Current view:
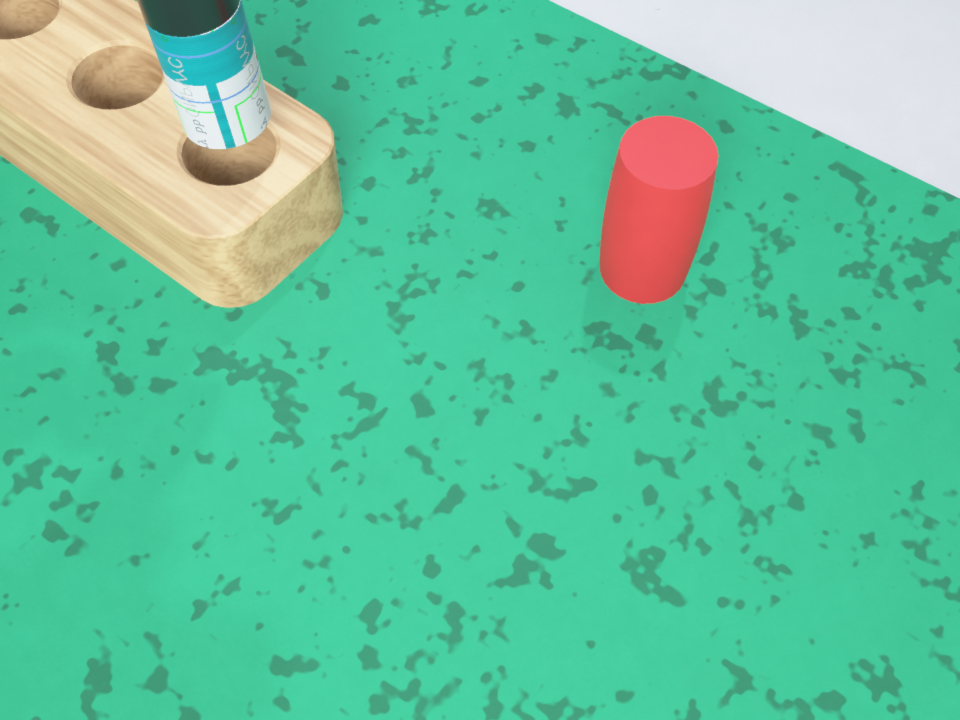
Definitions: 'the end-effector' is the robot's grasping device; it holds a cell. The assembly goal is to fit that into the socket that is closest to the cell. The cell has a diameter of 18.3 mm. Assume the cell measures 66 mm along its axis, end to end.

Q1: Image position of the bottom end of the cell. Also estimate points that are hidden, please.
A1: [227, 117]
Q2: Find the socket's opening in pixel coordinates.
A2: [228, 146]
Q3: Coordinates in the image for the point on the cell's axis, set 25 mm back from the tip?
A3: [197, 22]
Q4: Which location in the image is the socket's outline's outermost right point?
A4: [275, 137]
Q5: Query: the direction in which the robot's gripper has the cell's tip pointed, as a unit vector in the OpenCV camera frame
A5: [0.05, 0.55, 0.83]
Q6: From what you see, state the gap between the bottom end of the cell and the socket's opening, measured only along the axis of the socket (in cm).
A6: 1.15 cm
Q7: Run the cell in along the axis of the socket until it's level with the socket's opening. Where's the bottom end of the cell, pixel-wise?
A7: [235, 156]
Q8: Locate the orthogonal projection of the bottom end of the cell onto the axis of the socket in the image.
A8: [219, 108]
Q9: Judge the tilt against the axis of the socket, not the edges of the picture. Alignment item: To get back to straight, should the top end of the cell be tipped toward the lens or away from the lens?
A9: The top end should be tipped 2° toward the lens.
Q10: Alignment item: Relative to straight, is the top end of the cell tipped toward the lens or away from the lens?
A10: The top end is tipped 2° away from the lens.
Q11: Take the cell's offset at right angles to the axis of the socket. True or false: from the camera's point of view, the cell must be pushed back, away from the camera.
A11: True
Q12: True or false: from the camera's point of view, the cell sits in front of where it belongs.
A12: True
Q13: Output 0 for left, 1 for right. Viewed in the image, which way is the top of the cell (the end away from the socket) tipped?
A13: 0
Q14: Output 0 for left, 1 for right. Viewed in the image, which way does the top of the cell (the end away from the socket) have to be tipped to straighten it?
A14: 1
